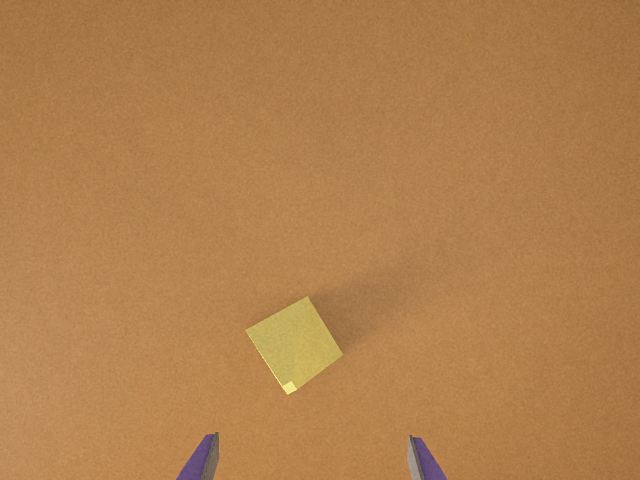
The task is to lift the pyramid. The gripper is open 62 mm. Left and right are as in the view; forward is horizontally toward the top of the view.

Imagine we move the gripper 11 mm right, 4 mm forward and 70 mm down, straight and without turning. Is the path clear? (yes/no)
no

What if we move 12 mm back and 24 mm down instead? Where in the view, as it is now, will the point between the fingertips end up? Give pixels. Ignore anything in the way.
[314, 434]

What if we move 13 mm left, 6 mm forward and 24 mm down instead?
[279, 391]

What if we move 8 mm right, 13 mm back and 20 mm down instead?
[337, 445]

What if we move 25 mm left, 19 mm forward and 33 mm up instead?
[218, 458]

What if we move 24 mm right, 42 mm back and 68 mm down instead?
[366, 437]

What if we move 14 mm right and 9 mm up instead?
[357, 464]

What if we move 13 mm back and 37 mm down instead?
[314, 419]
